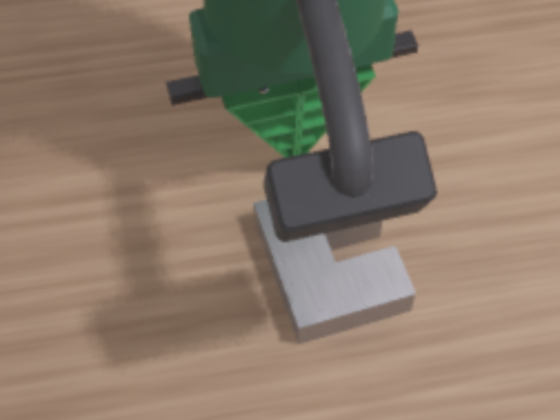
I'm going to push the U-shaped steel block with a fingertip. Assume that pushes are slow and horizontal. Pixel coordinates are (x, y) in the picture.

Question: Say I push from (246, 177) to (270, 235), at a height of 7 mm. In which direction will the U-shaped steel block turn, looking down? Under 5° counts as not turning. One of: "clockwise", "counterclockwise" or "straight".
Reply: counterclockwise
